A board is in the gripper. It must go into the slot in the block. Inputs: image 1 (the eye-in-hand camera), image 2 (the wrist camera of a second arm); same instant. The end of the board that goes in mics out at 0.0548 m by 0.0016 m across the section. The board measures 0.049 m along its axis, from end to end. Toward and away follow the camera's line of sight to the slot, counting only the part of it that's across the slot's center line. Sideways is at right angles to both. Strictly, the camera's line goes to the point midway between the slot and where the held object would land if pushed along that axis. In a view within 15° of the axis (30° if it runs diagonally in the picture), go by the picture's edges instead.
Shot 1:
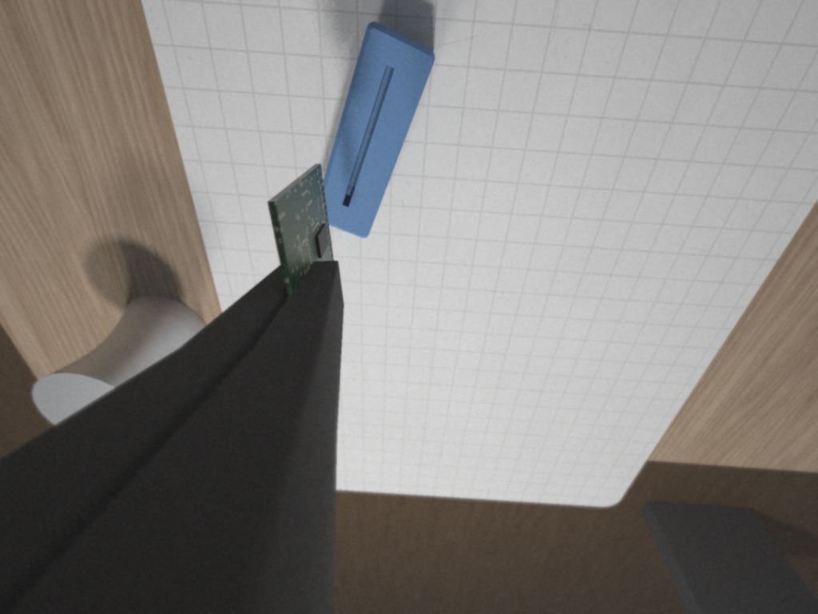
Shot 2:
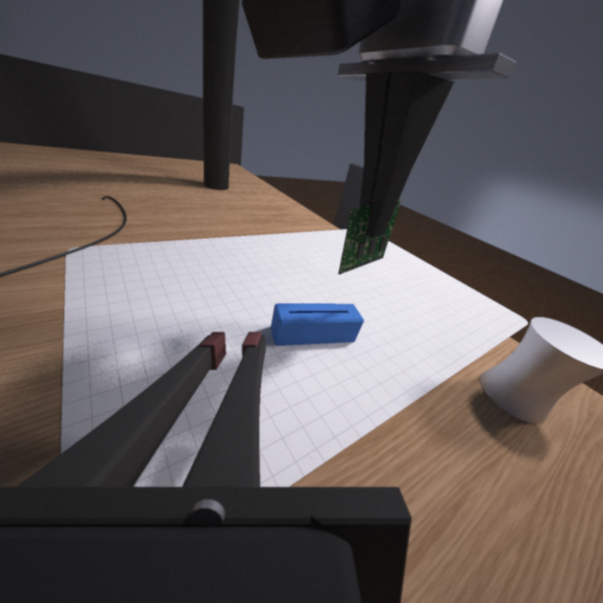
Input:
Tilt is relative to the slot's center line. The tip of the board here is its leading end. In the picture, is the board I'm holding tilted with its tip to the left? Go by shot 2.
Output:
No

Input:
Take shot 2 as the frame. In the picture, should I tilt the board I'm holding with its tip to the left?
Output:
Yes

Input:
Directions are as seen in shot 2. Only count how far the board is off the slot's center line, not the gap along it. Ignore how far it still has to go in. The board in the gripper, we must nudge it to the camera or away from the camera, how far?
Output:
To the camera, 15.8 mm.

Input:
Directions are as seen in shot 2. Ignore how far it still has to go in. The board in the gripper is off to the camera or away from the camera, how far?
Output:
Away from the camera, 15.8 mm.

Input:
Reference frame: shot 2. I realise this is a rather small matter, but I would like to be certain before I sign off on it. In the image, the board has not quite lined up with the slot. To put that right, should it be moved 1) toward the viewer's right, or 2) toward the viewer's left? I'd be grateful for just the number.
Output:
2

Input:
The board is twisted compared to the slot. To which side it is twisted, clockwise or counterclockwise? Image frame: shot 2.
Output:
Counterclockwise

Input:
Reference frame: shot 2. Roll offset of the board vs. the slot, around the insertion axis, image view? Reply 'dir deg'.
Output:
ccw 24

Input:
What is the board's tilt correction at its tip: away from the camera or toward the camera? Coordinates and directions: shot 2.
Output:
The tip needs 2° toward the camera.

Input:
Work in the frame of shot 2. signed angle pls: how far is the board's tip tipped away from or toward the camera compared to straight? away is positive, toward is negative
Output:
+2°
